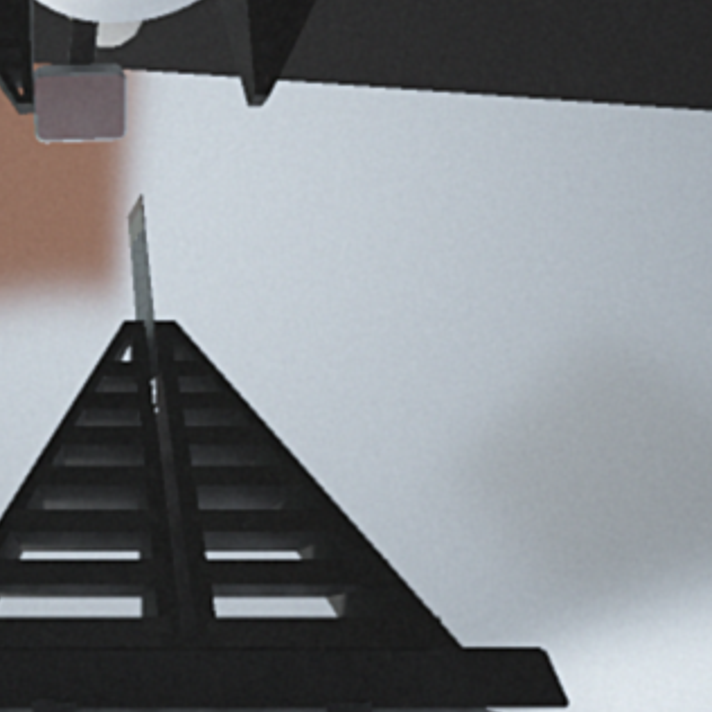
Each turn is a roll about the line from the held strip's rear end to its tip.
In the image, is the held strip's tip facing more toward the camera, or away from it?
Away
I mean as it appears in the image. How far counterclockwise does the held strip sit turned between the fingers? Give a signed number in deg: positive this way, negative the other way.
-17
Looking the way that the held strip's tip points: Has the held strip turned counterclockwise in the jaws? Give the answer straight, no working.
No
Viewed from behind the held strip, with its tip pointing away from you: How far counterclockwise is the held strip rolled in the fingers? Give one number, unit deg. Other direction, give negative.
-17
